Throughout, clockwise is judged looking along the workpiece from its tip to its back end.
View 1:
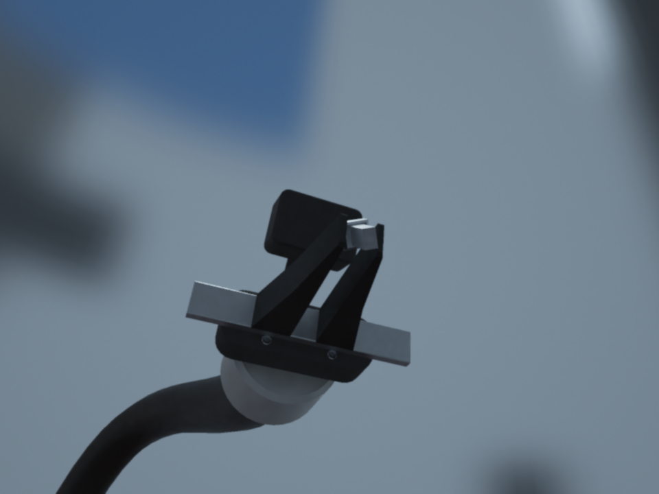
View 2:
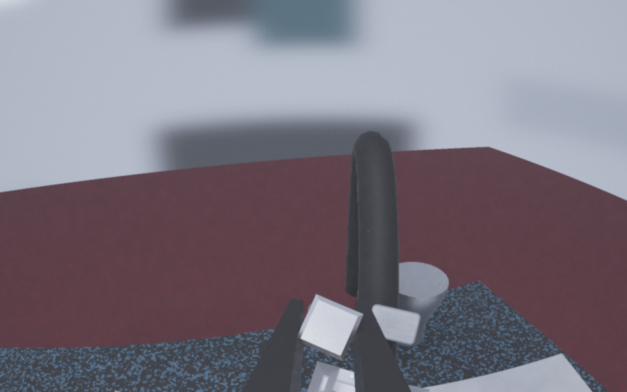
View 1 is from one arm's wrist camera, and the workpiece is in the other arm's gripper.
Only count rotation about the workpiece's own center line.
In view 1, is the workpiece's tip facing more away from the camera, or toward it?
Toward

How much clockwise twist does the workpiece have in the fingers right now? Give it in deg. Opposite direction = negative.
-22.9

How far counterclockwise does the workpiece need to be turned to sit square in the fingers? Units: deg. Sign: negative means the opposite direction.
-22.9

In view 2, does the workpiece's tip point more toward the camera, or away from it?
Away
